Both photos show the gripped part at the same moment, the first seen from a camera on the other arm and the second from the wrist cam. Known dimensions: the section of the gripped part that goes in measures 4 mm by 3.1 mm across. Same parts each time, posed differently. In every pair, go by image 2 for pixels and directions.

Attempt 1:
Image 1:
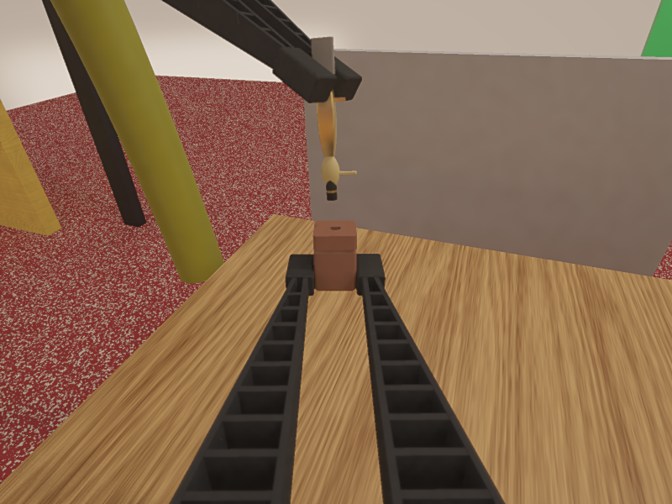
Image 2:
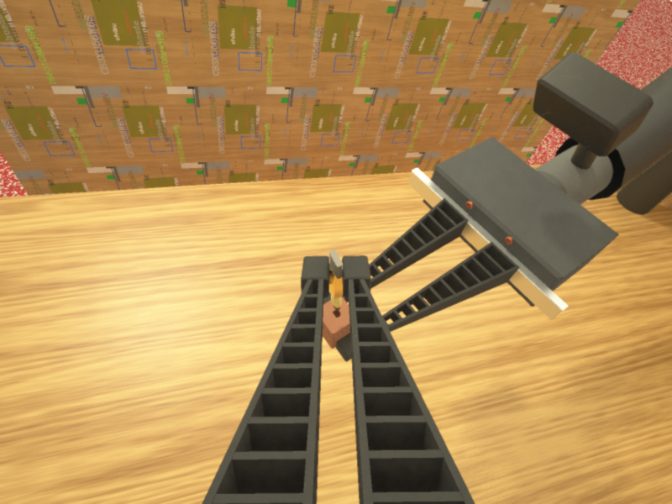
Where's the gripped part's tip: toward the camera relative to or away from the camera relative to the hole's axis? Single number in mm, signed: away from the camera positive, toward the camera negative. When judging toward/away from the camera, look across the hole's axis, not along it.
-1.5
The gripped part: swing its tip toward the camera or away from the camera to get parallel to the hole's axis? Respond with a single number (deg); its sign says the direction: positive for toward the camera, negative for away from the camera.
5
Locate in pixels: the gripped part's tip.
[336, 307]

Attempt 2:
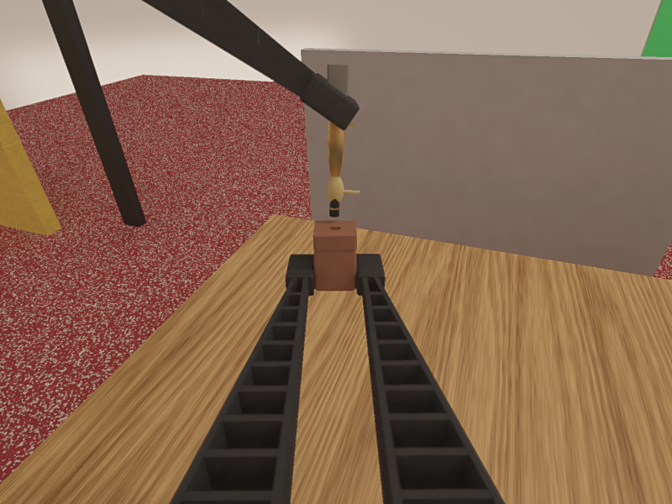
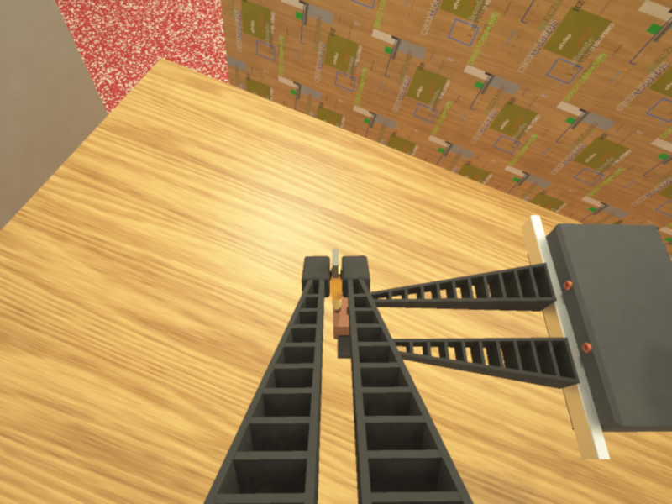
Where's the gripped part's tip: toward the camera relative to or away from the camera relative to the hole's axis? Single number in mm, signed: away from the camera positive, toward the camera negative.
-0.6
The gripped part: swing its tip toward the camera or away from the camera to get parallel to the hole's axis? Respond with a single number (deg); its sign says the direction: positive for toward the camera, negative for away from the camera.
-2
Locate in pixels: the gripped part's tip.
[336, 309]

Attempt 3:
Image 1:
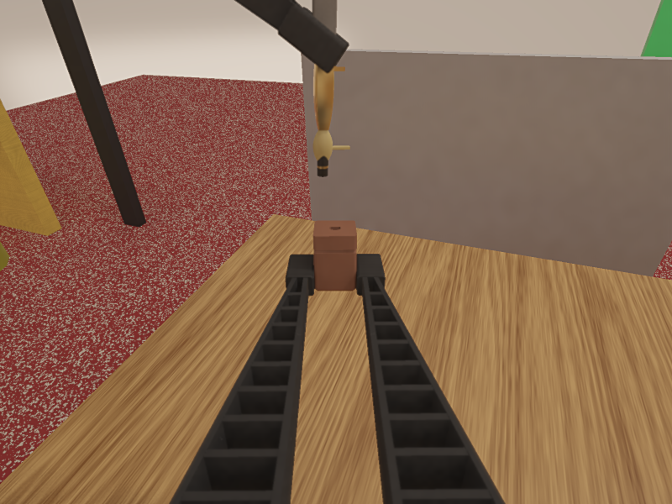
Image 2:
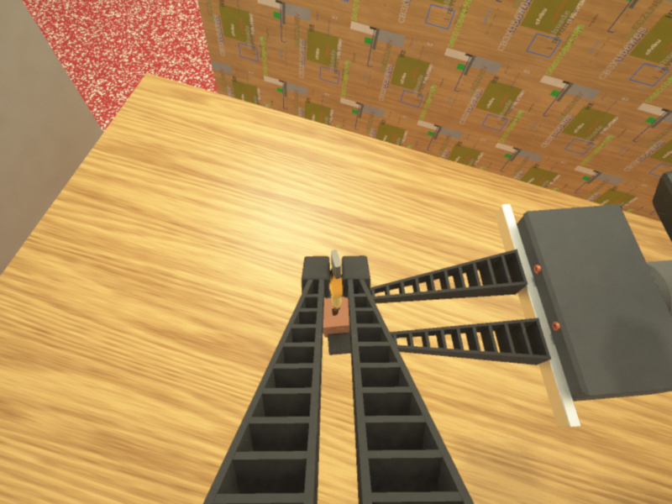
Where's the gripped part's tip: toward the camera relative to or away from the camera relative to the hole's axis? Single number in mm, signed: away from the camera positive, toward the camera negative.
-4.6
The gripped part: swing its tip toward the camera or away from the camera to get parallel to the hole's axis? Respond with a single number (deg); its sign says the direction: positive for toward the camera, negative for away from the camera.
-1
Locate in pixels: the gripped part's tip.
[336, 307]

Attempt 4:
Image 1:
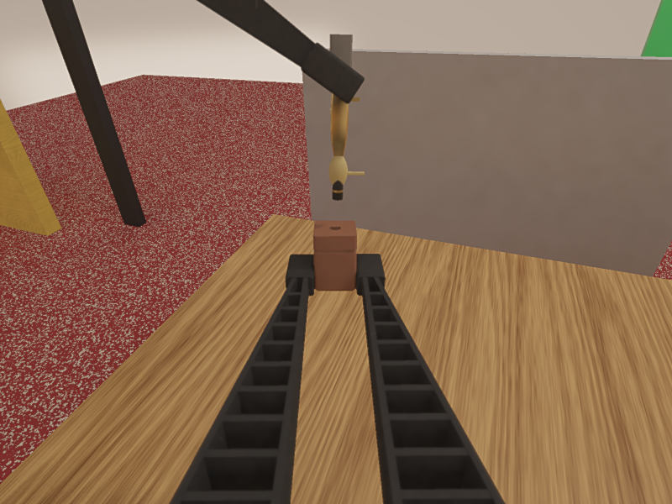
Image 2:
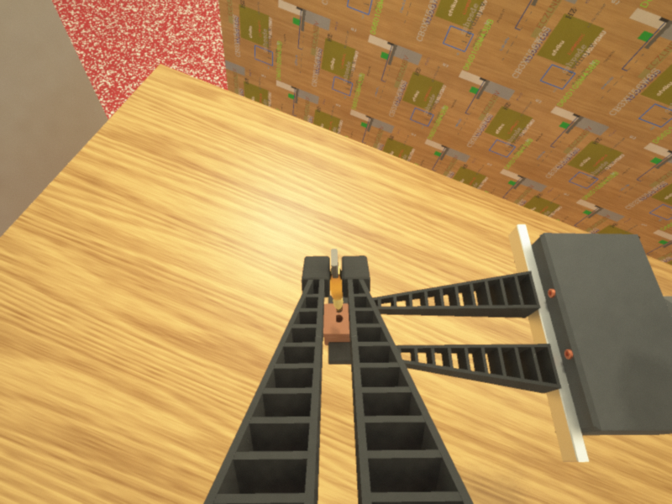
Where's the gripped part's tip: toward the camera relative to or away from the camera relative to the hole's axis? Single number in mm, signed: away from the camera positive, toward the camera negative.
1.0
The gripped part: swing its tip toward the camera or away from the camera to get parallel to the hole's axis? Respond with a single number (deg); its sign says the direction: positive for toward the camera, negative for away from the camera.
-1
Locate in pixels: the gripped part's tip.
[338, 309]

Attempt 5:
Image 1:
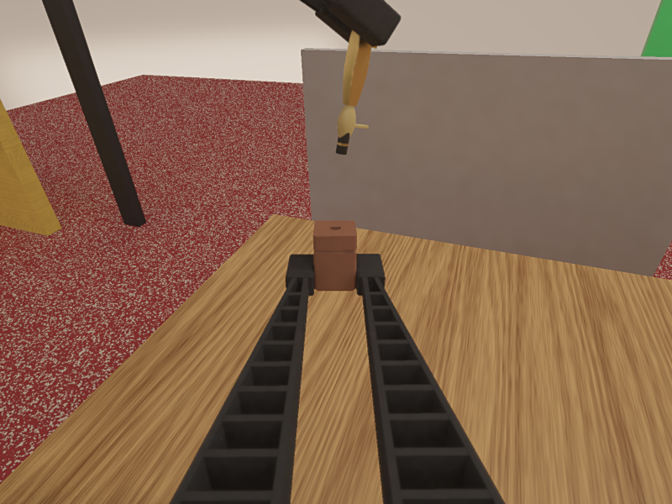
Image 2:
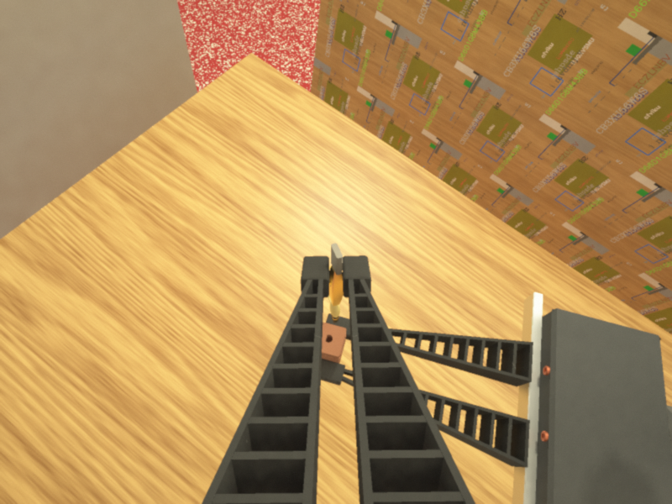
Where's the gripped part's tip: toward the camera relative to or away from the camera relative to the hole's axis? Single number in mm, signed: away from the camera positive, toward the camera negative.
1.2
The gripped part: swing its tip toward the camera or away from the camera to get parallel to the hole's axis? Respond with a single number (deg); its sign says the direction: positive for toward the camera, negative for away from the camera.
-10
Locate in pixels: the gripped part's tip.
[334, 319]
